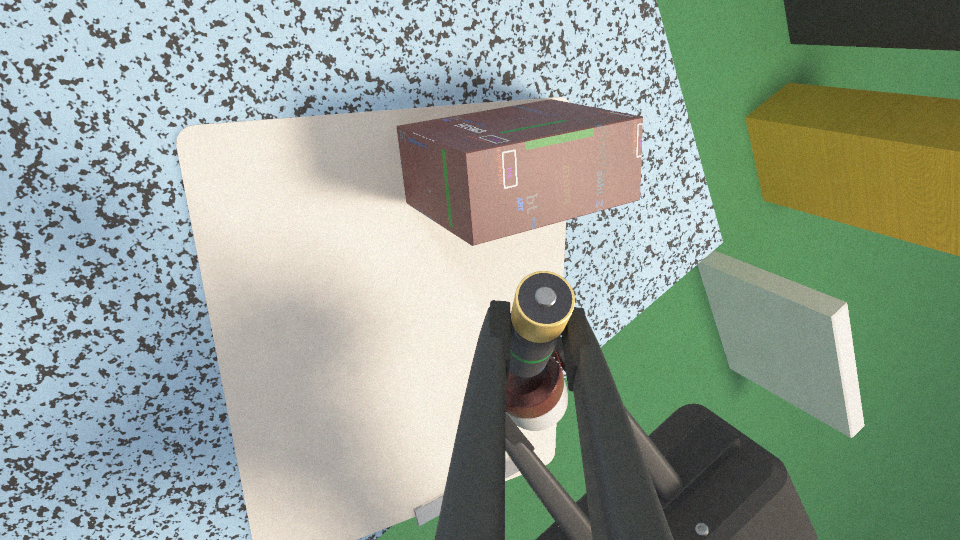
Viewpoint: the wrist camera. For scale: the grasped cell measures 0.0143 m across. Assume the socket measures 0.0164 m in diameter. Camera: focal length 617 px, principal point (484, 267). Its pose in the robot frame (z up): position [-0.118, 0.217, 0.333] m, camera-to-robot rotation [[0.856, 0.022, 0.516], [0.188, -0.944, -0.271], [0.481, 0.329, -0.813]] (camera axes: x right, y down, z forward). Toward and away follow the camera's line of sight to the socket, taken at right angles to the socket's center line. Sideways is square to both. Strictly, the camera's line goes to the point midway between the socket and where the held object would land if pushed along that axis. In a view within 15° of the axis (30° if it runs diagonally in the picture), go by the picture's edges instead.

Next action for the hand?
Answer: Tilt the grasped cell's rear end 11 degrees to the left and 6 degrees further from the camera, pivoting on its tip. Move the grasped cell 2.8 mm to the left and 1.1 mm nearer to the camera. Then guide it straight in.

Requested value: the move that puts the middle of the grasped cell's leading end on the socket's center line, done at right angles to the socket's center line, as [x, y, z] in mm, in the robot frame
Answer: [-2.1, -2.2, 0.1]

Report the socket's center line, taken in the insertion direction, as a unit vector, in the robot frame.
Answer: [0.62, -0.60, -0.51]
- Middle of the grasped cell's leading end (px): (525, 355)
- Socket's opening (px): (521, 369)
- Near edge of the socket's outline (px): (531, 392)
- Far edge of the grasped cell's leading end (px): (516, 334)
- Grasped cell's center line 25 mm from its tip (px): (533, 330)
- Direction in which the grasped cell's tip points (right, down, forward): [-0.03, 0.40, 0.92]
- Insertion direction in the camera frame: [0.18, 0.41, 0.89]
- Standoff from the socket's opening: 8.4 mm
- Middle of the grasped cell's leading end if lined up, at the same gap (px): (518, 362)
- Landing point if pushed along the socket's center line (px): (528, 362)
